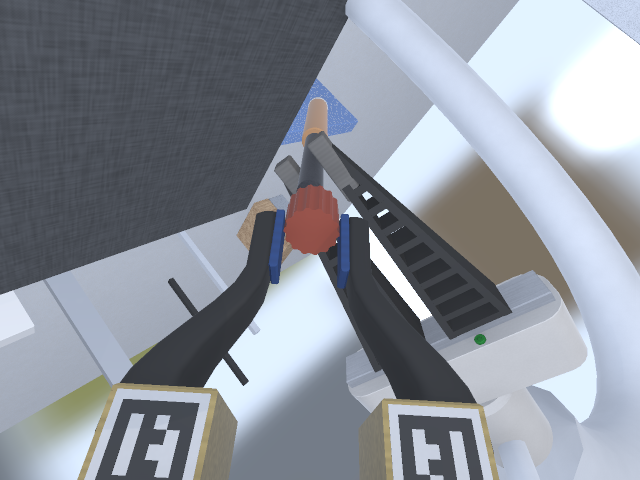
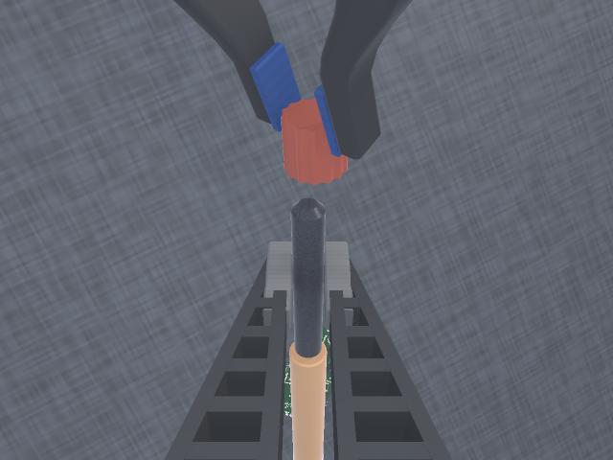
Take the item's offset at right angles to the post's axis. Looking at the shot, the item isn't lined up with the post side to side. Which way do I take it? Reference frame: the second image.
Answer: Left

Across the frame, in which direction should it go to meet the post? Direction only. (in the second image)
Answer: left
